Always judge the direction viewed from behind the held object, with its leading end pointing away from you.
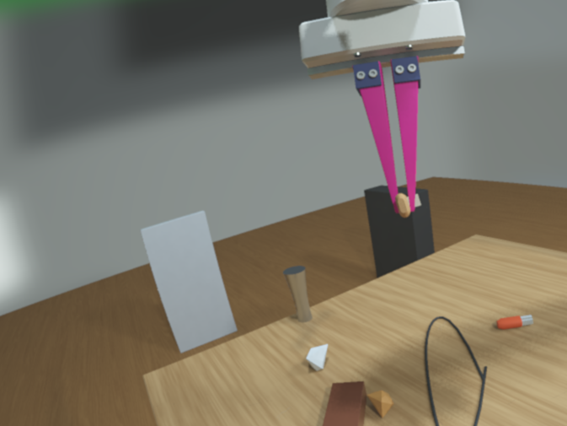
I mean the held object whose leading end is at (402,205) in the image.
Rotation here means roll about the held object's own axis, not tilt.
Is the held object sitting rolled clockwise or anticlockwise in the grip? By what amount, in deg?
11° clockwise

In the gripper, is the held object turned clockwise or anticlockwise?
Clockwise
